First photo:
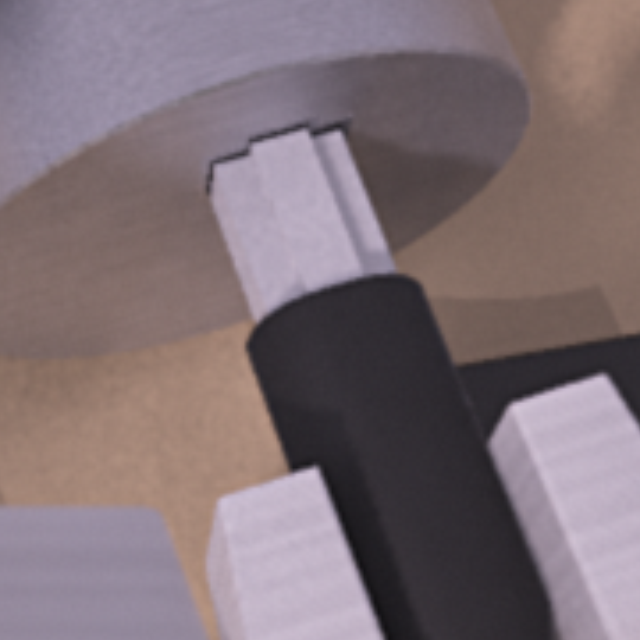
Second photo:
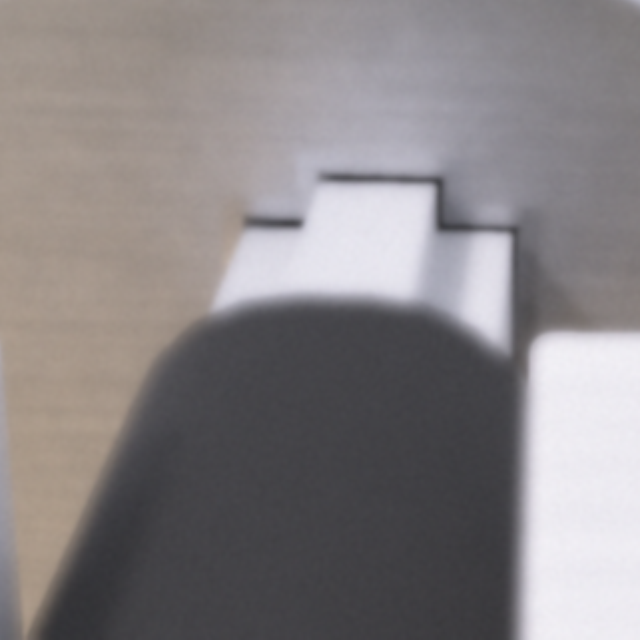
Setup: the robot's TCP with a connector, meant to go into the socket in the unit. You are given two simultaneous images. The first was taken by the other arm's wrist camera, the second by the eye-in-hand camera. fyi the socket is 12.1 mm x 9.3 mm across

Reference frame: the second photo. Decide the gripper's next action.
It's lined up and straight, so slide it straight in.
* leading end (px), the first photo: (273, 162)
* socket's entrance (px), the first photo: (272, 159)
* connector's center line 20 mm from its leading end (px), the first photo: (351, 365)
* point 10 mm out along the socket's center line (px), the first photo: (312, 258)
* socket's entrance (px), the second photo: (380, 294)
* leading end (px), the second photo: (379, 299)
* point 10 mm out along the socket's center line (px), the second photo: (359, 400)
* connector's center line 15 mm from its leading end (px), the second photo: (340, 460)
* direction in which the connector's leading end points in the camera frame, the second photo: [0.04, -0.30, 0.95]
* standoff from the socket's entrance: 0 mm
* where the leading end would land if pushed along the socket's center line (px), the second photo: (380, 296)
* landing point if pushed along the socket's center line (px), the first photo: (272, 159)
